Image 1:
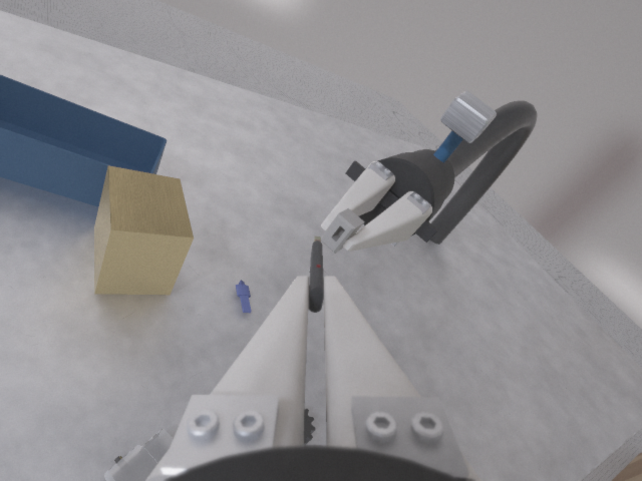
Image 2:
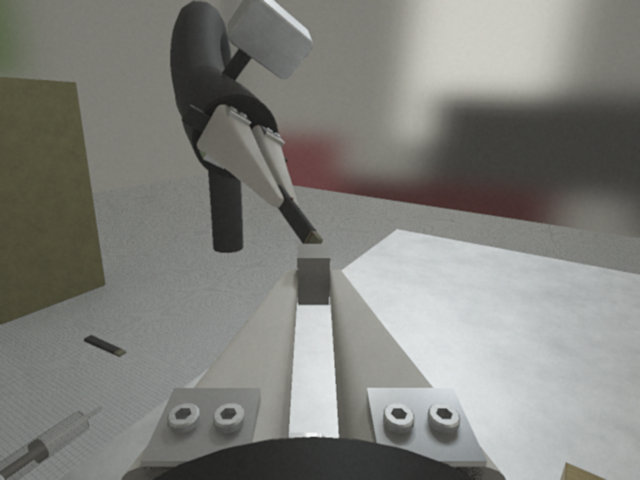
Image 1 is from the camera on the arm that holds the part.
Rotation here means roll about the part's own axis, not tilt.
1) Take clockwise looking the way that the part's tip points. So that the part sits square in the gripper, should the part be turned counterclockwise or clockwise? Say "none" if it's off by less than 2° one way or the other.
Counterclockwise
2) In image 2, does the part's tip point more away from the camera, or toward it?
Toward
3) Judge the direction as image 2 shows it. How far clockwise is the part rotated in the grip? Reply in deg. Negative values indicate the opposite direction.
-8
